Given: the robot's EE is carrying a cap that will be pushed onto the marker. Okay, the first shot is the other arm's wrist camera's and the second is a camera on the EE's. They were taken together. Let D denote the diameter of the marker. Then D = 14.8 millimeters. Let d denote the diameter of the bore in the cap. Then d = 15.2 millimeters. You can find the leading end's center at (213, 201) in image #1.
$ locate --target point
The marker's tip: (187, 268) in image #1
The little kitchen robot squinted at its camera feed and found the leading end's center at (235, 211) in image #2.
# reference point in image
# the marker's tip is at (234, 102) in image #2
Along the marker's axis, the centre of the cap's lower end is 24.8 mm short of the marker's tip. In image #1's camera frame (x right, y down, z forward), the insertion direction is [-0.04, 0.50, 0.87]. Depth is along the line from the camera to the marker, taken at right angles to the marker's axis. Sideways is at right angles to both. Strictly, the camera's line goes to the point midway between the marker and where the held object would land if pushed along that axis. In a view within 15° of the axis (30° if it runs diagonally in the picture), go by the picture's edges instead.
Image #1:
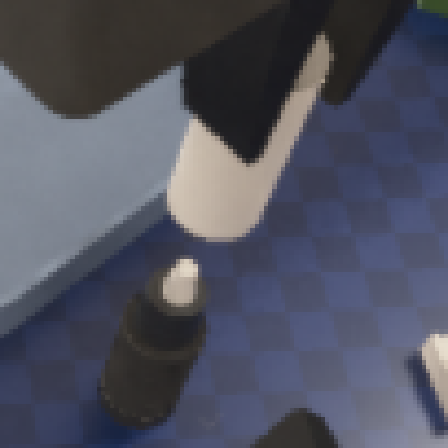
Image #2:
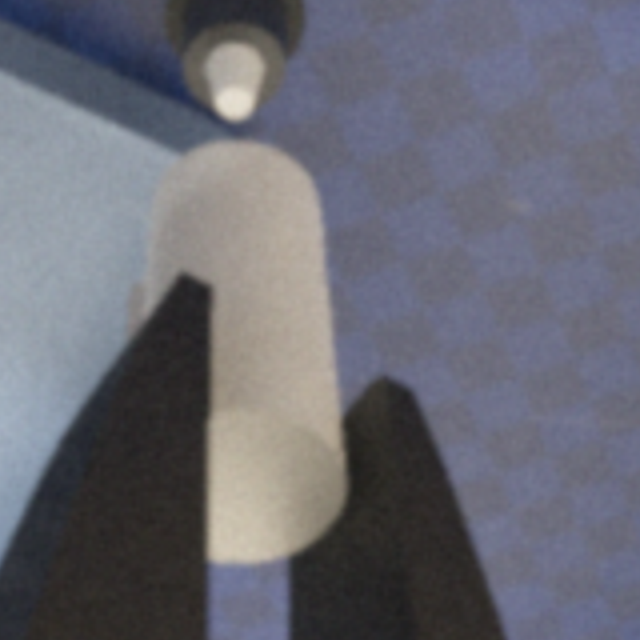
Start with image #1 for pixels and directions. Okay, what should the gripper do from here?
It's lined up and straight, so guide it straight on.
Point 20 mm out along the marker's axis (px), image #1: (208, 214)
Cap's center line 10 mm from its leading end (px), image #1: (226, 171)
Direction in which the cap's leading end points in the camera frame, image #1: [-0.04, 0.49, 0.87]
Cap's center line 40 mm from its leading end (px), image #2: (239, 453)
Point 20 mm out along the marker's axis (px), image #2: (234, 188)
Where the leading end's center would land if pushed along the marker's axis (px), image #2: (235, 103)
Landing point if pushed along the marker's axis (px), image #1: (187, 268)
